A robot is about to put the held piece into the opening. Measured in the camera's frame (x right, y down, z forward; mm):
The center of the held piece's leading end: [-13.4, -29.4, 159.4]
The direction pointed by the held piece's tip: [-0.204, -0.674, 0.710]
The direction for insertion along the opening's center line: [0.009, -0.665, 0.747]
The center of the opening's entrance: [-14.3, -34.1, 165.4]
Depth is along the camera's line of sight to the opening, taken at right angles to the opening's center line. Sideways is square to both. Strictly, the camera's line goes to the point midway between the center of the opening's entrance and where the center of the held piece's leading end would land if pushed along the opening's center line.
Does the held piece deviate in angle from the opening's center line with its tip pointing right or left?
left

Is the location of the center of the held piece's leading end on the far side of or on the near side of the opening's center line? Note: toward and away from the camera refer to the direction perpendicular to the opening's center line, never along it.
near side

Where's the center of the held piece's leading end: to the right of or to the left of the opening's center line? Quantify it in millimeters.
0.9 mm right
